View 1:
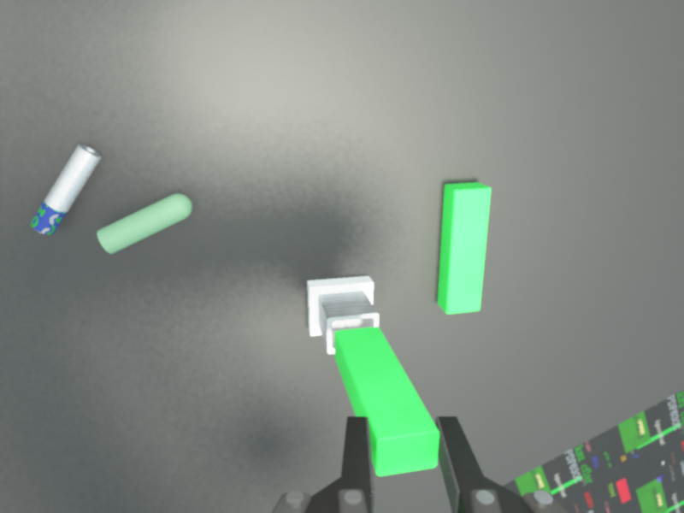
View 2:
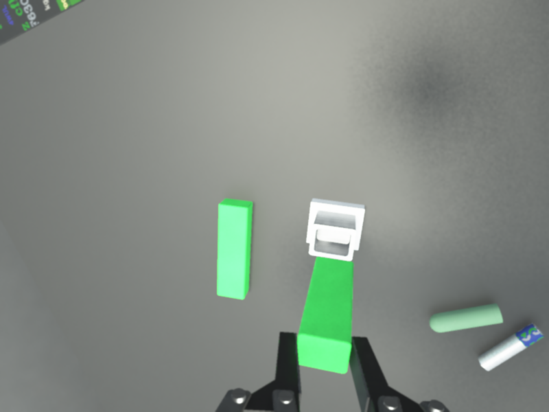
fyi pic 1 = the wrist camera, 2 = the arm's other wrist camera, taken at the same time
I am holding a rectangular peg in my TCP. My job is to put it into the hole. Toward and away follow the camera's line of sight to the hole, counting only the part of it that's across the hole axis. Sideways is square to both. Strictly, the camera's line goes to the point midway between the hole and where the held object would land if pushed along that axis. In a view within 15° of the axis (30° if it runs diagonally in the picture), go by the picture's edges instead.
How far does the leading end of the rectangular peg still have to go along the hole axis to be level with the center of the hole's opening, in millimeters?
21.6 mm

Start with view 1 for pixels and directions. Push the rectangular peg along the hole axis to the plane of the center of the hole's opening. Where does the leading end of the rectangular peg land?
(347, 321)

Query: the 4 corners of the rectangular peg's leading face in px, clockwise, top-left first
(334, 330), (379, 326), (378, 354), (334, 359)

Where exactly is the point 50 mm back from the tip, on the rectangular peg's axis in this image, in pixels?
(389, 412)

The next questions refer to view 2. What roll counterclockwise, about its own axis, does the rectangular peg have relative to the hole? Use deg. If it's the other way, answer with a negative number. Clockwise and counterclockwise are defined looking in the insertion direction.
0

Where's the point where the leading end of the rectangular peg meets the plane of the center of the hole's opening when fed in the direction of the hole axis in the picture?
(335, 254)

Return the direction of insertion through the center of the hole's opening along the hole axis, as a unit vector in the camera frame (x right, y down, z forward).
[0.20, -0.31, 0.93]

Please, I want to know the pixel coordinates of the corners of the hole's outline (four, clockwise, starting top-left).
(316, 228), (351, 233), (347, 256), (313, 251)

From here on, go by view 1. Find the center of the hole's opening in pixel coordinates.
(353, 333)

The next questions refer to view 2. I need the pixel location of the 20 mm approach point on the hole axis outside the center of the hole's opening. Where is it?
(329, 256)

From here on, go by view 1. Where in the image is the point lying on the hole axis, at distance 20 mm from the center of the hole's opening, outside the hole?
(362, 354)

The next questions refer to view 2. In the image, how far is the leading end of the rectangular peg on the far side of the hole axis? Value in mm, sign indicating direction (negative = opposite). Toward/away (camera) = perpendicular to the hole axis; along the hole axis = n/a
7.3

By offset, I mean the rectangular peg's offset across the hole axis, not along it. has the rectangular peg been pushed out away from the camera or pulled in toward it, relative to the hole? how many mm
pushed out away from the camera, 7.3 mm

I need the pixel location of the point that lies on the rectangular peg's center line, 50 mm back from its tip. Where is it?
(326, 322)

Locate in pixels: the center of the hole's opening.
(332, 242)

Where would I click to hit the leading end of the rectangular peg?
(333, 270)

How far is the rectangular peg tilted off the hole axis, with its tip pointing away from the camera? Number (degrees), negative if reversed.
0

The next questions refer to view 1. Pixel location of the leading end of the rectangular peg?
(357, 342)

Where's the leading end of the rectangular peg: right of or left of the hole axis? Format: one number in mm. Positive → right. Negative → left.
-0.1
